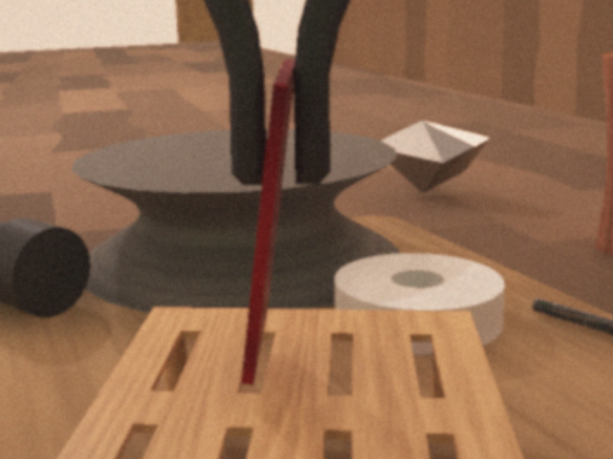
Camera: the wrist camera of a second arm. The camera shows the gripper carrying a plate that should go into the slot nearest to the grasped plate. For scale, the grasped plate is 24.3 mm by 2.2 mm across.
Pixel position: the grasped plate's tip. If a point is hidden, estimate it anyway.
x=254, y=349
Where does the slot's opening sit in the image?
x=258, y=360
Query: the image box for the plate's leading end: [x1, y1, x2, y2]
[240, 318, 266, 386]
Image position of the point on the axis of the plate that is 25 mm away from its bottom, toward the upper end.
x=268, y=222
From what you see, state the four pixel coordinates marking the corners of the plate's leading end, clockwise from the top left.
x=255, y=318, x=266, y=319, x=253, y=386, x=240, y=384
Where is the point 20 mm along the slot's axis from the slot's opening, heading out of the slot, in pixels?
x=254, y=258
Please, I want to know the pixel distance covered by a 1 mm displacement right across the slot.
5.3
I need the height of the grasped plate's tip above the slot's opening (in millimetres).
3.7
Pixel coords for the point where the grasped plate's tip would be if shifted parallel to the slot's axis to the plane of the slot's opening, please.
x=255, y=367
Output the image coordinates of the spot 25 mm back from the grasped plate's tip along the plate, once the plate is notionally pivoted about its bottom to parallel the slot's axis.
x=249, y=217
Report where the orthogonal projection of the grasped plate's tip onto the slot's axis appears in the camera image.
x=257, y=342
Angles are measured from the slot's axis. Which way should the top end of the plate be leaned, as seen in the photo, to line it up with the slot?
Left
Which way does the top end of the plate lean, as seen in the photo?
Right
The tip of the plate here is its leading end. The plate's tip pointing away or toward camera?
away
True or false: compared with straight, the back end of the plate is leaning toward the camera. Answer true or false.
true
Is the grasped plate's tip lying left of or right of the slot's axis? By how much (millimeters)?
0.6 mm left
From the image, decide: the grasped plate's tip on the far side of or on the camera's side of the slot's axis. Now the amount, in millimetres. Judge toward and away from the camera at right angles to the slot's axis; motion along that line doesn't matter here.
3.3 mm to the camera's side
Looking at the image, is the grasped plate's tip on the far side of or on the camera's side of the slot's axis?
camera's side
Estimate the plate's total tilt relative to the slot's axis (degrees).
9
